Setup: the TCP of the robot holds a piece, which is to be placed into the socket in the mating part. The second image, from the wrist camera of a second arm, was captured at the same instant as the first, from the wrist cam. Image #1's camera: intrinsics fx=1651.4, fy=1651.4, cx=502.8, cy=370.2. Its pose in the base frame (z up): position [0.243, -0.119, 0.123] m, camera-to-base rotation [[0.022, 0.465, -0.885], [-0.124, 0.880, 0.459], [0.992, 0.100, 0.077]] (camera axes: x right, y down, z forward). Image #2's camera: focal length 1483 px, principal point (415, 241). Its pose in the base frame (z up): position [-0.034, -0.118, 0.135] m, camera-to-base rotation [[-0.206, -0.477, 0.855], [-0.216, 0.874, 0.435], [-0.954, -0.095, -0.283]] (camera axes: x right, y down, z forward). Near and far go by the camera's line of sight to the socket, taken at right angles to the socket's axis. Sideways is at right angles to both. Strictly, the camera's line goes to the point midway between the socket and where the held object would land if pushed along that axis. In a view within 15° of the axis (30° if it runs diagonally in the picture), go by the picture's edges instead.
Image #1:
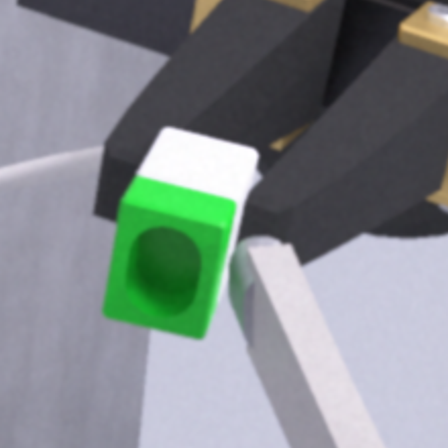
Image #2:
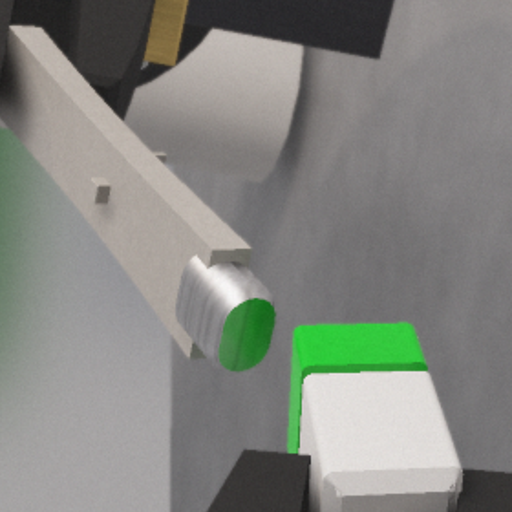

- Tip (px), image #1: (255, 270)
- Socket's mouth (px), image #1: (163, 272)
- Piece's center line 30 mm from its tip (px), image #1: (325, 425)
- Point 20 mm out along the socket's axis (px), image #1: (123, 357)
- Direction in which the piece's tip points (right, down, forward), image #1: [-0.33, -0.51, 0.79]
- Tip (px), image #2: (247, 335)
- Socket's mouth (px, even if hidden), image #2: (349, 386)
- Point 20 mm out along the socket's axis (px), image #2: (323, 282)
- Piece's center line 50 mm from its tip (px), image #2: (70, 131)
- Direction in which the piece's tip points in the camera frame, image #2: [0.51, 0.44, -0.74]
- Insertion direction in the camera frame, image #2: [0.18, 0.47, -0.86]
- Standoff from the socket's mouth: 2.9 mm
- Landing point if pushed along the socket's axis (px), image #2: (249, 352)
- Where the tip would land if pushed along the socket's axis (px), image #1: (259, 259)

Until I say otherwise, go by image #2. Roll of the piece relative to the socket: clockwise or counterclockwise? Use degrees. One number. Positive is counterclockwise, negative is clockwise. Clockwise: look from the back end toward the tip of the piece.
11

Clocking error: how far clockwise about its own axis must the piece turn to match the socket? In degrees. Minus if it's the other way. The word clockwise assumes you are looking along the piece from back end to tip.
11

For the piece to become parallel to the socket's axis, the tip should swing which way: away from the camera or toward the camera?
Toward

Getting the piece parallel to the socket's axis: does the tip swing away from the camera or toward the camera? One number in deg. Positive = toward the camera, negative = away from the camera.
5

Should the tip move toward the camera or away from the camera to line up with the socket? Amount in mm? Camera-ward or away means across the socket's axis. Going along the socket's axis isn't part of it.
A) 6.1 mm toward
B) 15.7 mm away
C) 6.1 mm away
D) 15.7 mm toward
C
